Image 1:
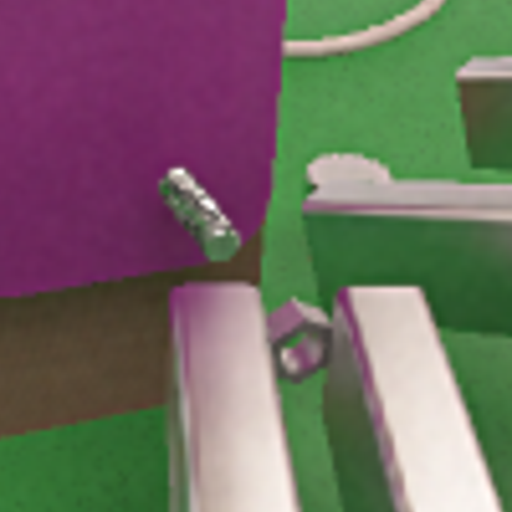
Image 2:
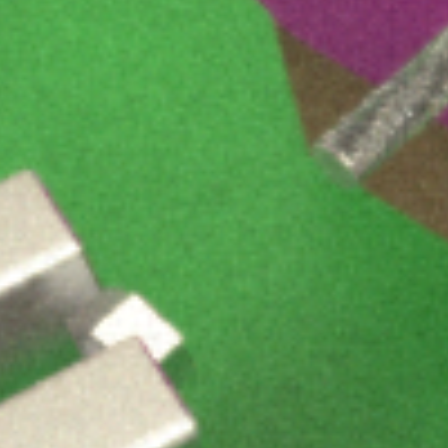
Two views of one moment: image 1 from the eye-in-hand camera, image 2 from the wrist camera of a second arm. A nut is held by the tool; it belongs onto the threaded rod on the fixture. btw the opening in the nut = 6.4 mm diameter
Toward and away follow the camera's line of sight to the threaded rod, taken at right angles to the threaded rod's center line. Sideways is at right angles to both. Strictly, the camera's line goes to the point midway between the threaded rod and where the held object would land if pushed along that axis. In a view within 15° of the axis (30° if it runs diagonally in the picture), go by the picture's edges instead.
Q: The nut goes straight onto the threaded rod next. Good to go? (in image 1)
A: Yes. It's lined up and straight, so guide it straight on.
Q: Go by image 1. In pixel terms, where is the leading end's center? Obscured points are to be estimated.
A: (287, 331)
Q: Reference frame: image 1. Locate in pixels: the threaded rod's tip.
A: (222, 246)
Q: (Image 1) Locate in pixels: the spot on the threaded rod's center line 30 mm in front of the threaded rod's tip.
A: (308, 359)
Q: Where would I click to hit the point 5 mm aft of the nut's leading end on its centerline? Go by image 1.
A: (302, 352)
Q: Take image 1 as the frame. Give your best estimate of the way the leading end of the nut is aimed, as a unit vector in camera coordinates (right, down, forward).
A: [-0.30, -0.54, 0.78]
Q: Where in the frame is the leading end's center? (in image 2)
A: (153, 327)
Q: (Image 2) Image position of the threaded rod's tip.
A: (333, 167)
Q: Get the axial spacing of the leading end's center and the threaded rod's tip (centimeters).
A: 2.32
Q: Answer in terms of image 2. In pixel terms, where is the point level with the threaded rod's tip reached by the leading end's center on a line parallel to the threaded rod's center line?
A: (333, 167)
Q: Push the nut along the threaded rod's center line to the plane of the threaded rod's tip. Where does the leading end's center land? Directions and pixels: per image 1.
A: (222, 246)
